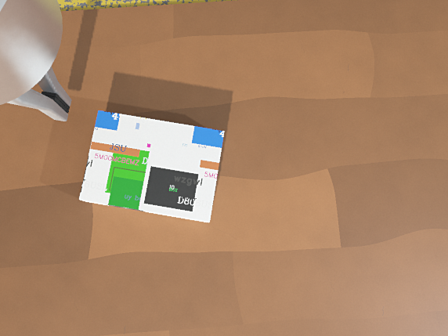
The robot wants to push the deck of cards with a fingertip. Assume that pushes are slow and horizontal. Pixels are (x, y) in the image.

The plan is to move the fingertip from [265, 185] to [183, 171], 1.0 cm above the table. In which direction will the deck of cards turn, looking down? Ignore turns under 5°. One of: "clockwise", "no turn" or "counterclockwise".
no turn
